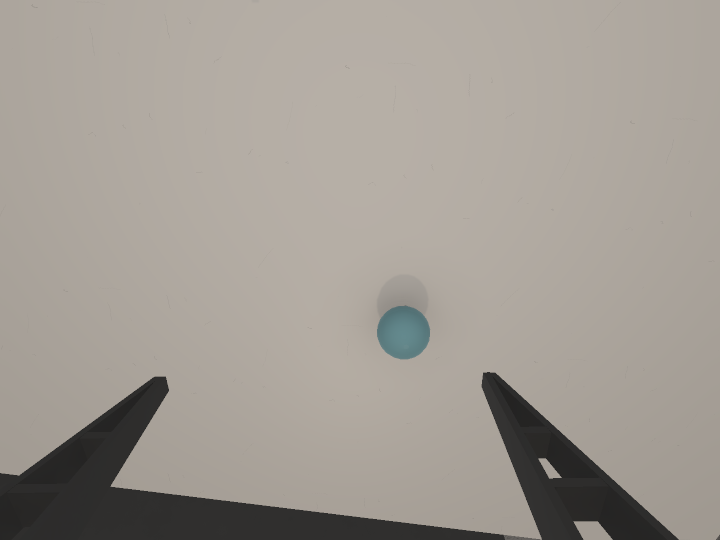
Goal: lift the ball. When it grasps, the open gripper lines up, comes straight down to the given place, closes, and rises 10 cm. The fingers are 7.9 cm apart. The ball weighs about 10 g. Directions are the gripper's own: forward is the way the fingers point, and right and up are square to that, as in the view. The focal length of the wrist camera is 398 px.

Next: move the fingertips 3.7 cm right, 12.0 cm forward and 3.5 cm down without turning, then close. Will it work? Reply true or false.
false
